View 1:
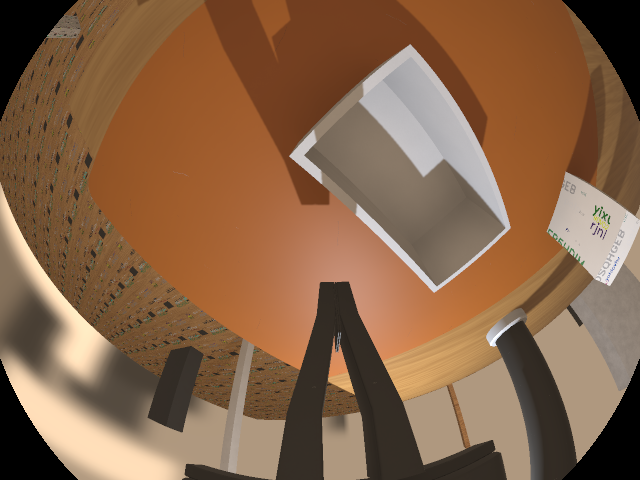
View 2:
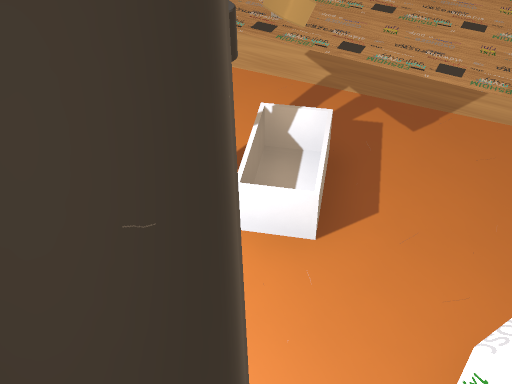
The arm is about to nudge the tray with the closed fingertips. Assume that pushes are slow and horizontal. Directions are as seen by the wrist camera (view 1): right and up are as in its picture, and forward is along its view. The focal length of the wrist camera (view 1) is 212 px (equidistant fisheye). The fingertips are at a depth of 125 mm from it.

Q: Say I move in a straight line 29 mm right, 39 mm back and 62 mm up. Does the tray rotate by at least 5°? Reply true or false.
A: true

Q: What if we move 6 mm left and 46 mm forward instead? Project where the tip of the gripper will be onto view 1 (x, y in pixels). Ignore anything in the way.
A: [322, 280]

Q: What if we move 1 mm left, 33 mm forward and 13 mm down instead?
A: [329, 300]

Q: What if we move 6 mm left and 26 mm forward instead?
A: [323, 285]

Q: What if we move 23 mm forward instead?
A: [331, 286]

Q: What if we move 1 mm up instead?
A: [333, 293]

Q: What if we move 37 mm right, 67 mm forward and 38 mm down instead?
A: [367, 313]

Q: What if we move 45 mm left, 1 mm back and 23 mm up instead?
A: [258, 256]
